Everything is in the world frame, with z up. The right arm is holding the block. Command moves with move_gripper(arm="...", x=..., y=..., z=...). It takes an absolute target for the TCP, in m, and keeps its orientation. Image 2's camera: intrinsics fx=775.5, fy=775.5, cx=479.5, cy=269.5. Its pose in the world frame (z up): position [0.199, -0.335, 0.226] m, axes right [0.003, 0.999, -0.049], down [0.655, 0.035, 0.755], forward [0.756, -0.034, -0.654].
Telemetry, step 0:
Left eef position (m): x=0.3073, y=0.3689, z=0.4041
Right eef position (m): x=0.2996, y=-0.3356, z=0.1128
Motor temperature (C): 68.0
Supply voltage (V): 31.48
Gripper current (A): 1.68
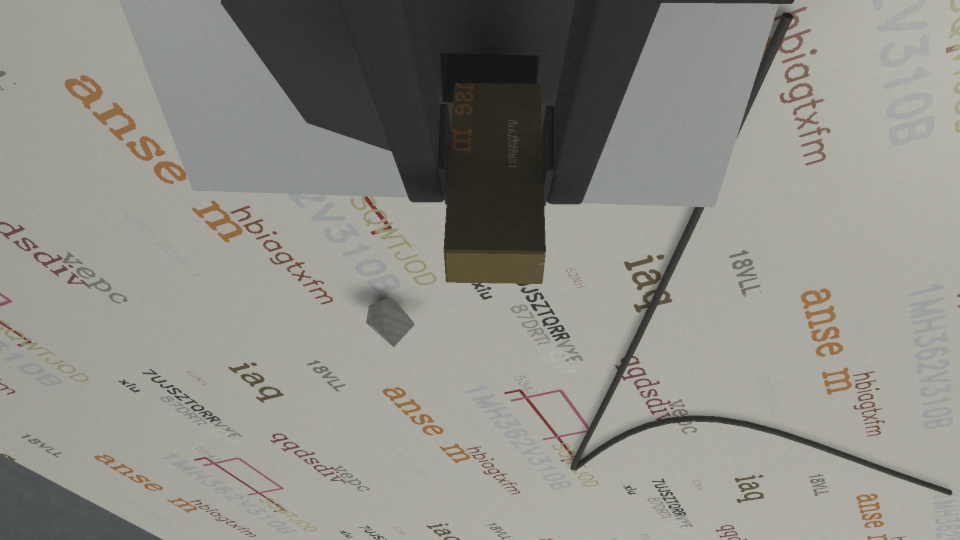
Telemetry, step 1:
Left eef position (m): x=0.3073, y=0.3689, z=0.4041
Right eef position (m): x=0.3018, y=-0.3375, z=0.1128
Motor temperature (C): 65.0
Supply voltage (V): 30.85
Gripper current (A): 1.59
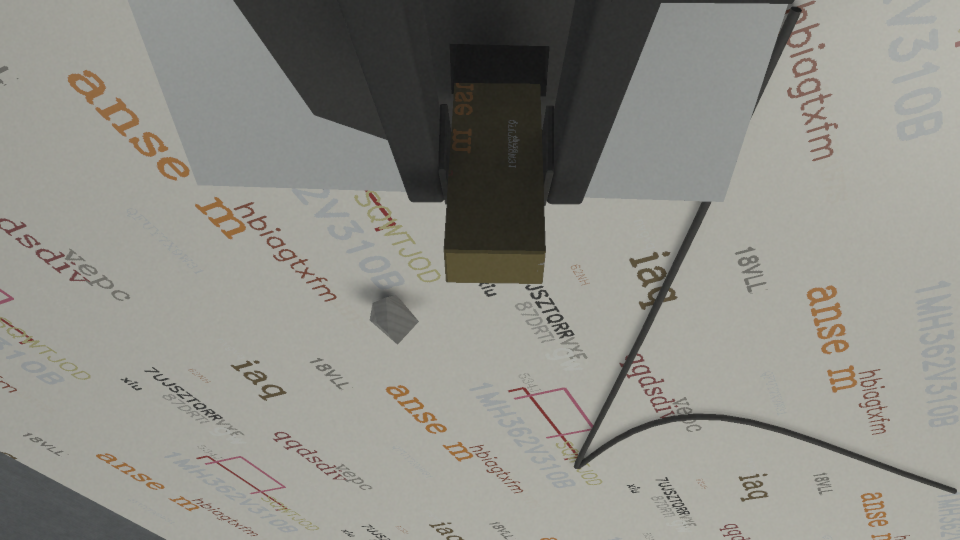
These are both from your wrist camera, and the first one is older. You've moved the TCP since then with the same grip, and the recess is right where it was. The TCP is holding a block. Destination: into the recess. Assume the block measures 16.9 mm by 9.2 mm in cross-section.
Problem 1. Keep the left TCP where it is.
move_gripper(arm="left", x=0.3073, y=0.3689, z=0.4041)
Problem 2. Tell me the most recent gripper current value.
1.59 A
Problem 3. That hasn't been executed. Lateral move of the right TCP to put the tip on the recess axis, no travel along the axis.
move_gripper(arm="right", x=0.2972, y=-0.3373, z=0.1128)
